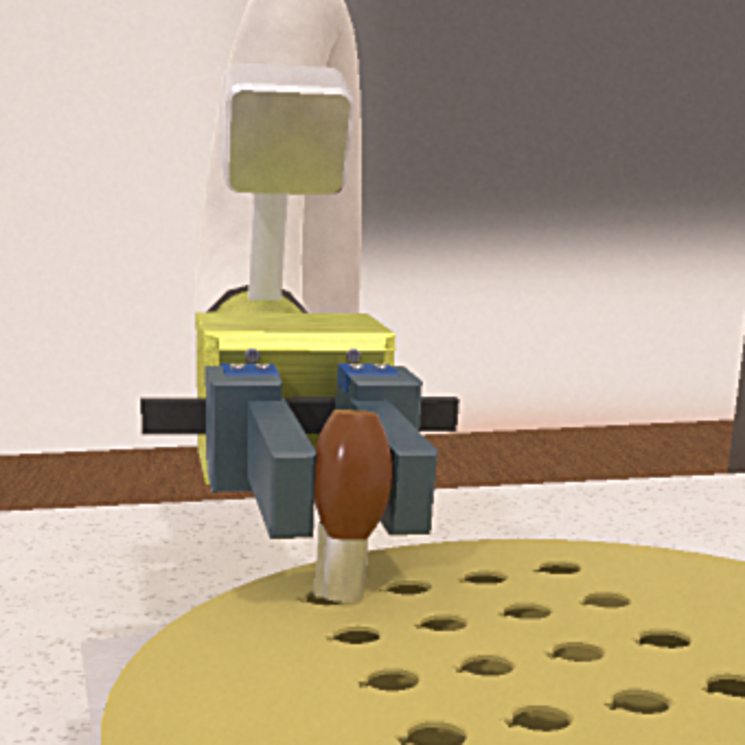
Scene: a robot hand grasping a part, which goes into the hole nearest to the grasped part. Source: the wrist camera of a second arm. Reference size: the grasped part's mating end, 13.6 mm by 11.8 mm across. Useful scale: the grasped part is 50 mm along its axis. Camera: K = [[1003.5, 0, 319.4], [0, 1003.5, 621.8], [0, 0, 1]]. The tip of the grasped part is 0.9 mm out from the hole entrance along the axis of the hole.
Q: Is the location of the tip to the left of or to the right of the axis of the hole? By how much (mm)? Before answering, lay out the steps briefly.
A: Tip at (342, 596), hole at (328, 596)
Gap along the axis ≈ 0.9 mm
Pushed straight in, it lands at (342, 599)
Its miss has a component of 14.3 px to the right
Scale that way ≈ 3.62 px/mm
Offset = 14.3 / 3.62 = 4.0 mm
Answer: right, 4.0 mm
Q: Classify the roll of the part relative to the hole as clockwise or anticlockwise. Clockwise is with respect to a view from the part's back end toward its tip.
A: clockwise
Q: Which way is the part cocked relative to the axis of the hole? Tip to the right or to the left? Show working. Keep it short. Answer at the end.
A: Tip at (342, 596)
30 mm back along its center line: (350, 488)
If it were straight, that would be at (339, 490)
The difference has a component of 10.8 px to the right
At about 3.78 px/mm, that's 10.8 / 3.78 = 2.9 mm
Its back end leans asin(2.9 / 30) = 6° that way, so its tip points to the left
Answer: left
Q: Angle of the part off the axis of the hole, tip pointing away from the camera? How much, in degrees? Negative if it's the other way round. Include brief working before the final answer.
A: Tip at (342, 596)
30 mm back along its center line: (350, 488)
If it were straight, that would be at (339, 490)
The difference has a component of 3.0 px further from the camera
At about 0.99 px/mm, that's 3.0 / 0.99 = 3.0 mm
Its back end leans asin(3.0 / 30) = 6° that way, so its tip points nearer to the camera
Answer: -6
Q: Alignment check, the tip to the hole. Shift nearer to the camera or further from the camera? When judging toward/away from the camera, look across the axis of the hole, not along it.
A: further
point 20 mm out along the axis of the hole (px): (325, 527)
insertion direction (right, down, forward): [0.03, 0.92, 0.38]
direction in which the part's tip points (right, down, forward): [-0.06, 0.96, 0.29]
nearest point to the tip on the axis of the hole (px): (328, 593)
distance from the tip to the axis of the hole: 4.7 mm
